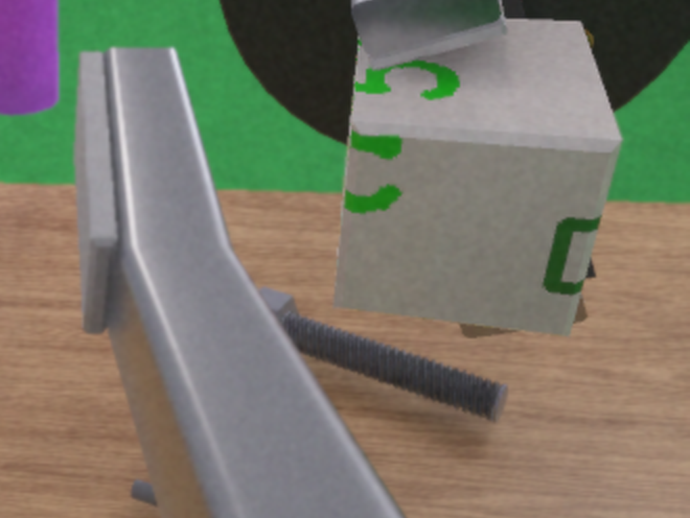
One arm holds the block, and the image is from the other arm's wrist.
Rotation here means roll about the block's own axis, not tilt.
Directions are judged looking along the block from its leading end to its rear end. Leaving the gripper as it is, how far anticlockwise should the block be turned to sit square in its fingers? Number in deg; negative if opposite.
22
